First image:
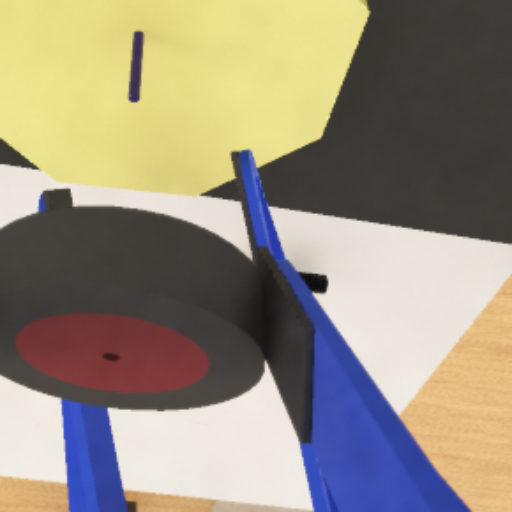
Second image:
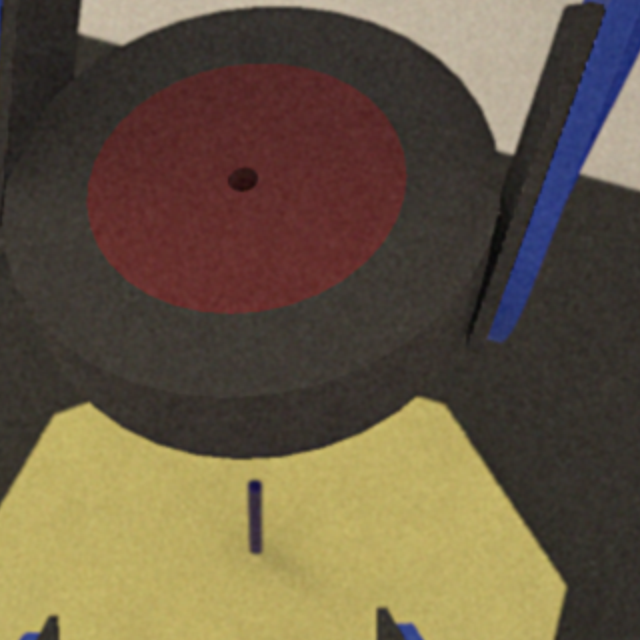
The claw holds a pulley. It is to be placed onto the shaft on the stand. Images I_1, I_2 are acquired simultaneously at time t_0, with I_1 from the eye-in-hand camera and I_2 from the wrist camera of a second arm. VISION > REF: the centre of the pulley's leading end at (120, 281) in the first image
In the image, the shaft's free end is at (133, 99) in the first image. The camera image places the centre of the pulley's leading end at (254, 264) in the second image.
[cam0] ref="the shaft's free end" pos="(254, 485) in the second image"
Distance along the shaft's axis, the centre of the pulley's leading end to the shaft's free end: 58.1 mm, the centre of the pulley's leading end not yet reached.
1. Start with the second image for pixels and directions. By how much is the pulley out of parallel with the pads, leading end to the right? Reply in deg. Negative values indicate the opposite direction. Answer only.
+7.9
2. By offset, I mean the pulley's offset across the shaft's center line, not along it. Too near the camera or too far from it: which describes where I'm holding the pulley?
Too far from it.
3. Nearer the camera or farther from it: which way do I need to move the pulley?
Nearer the camera.
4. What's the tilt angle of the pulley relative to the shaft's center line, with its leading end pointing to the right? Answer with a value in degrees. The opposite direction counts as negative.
+4.5
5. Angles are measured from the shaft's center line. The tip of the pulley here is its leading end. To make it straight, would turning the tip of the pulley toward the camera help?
Yes
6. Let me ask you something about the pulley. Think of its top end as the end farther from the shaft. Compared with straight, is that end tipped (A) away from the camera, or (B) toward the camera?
B
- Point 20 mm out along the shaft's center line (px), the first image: (129, 154)
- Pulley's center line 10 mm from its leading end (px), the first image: (115, 326)
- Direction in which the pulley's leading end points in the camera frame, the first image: [0.12, -0.77, 0.63]
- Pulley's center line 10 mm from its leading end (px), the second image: (248, 214)
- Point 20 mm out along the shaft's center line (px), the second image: (253, 427)
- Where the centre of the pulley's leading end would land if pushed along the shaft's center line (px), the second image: (257, 478)
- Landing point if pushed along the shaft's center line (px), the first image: (134, 95)
